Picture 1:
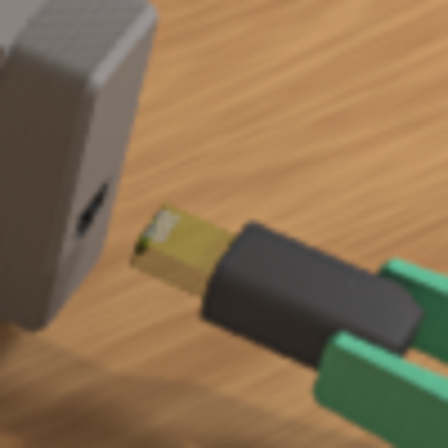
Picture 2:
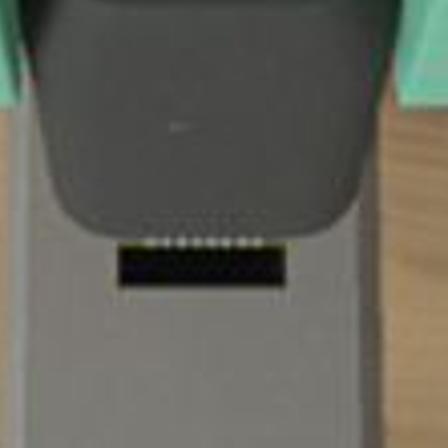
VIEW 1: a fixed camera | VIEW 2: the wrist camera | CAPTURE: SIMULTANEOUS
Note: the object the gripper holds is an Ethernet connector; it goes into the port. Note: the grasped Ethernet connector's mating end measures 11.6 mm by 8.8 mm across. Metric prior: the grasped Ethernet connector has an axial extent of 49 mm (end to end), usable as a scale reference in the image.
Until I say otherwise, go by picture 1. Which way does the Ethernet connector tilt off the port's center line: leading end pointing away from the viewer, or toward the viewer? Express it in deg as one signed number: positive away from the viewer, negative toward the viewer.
0
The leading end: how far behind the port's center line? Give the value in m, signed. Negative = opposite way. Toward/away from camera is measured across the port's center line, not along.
-0.0001
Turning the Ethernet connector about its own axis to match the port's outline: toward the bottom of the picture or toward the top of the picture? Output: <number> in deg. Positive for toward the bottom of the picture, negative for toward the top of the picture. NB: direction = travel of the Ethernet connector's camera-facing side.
0
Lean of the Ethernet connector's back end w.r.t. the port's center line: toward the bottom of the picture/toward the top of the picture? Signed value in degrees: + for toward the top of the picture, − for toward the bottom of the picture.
0
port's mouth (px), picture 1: (91, 210)
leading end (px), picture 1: (147, 234)
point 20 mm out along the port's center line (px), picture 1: (192, 255)
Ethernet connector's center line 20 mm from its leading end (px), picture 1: (249, 280)
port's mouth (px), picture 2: (201, 241)
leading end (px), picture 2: (203, 199)
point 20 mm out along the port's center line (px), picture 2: (205, 157)
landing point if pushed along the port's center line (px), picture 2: (201, 242)
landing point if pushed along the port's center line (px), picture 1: (91, 209)
